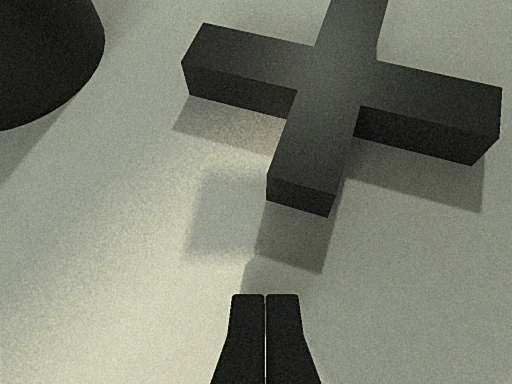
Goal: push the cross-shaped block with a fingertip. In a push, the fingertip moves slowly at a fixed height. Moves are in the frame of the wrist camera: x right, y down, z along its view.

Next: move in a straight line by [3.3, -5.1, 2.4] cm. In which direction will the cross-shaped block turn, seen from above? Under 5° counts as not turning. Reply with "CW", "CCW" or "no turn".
CCW
